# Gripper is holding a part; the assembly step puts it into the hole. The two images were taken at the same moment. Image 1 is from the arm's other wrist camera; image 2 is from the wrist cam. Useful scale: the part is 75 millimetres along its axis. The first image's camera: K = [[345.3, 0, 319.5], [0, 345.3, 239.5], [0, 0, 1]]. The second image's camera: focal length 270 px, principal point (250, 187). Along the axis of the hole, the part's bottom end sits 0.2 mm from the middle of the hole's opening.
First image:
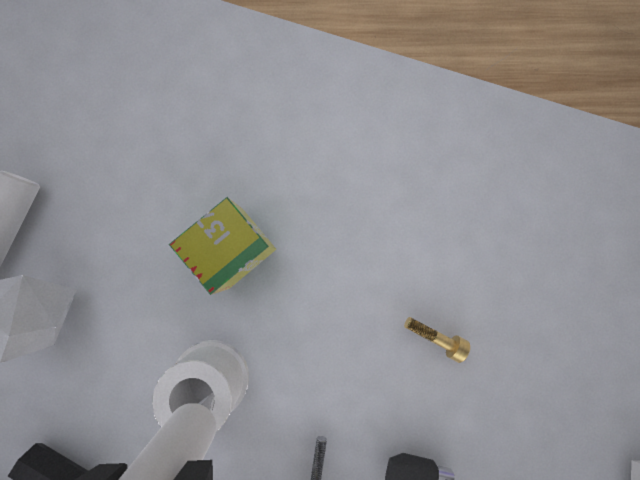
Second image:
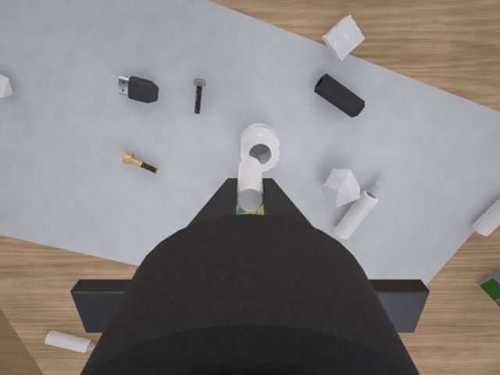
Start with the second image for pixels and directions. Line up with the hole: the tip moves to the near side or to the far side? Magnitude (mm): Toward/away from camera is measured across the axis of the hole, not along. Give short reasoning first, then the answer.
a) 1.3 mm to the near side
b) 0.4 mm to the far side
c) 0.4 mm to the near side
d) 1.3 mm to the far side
The second image: tip at (249, 156), hole at (260, 154)
The first image: tip at (212, 395), hole at (191, 400)
Let g be the gap along the axis, d the offset away from the second image's camera, and s the offset to the right in the second image
s ≈ -8.3 mm
In the second image it looks 0.8 mm out along the axis: 0.36 g + 0.93 d + 0.05 s = 0.8
In the first image it looks -6.0 mm out along the axis: 0.46 g - 0.63 d + 0.63 s = -6.0
Solving: g = 0.1 mm, d = 1.3 mm
=> a
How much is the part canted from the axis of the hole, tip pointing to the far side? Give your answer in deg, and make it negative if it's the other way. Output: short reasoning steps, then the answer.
If it were straight, the part would be seen about 22° from end-on
It's seen about 19° from end-on
Its tail end leans 22 - 19 = 3° to the near side, so its tip points to the far side
=> +3
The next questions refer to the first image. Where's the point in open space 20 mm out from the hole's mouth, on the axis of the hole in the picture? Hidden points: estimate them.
(171, 424)
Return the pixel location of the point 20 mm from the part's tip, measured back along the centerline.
(195, 421)
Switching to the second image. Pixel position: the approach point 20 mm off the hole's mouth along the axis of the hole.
(261, 164)
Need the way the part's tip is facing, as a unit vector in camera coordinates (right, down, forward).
[0.00, -0.43, 0.90]
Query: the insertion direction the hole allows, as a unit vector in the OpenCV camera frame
[0.00, -0.47, 0.88]
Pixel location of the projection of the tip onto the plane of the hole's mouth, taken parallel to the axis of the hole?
(249, 156)
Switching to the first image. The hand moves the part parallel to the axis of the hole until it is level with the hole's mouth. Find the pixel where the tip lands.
(212, 395)
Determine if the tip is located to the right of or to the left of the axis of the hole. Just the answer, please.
right
